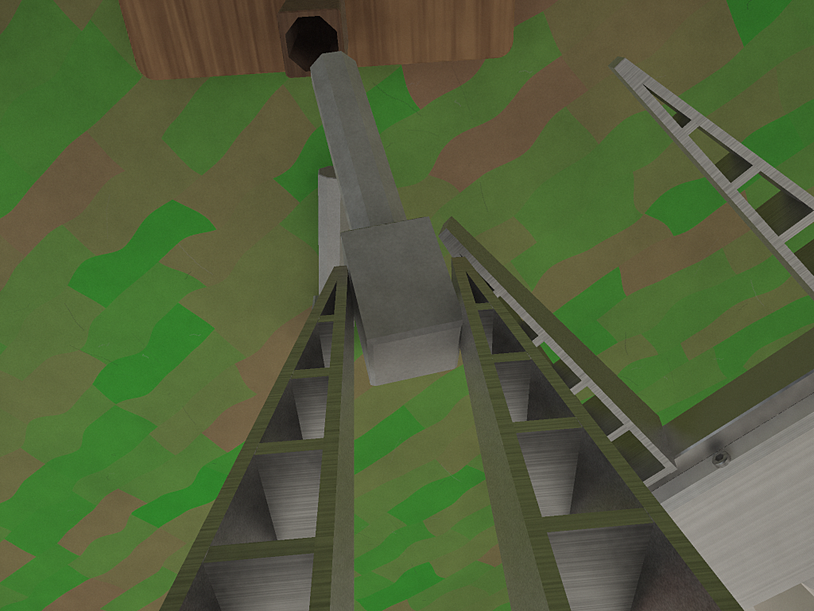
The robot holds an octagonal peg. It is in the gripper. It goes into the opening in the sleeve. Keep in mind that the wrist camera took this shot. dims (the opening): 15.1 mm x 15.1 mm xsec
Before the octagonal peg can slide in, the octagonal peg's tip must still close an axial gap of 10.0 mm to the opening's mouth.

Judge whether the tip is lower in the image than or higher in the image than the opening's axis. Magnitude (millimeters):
6 mm lower

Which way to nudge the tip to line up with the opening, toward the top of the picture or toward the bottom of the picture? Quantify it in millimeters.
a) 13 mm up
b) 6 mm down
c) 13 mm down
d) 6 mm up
d

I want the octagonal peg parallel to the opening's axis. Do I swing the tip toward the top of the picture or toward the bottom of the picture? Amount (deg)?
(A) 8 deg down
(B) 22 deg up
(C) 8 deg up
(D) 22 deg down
D

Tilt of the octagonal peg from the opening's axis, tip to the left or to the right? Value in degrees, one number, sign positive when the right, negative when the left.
-11
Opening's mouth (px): [312, 44]
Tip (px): [333, 71]
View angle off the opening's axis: 12 deg
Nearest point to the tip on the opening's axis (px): [310, 51]
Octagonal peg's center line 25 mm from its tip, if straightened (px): [330, 96]
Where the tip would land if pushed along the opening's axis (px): [334, 63]
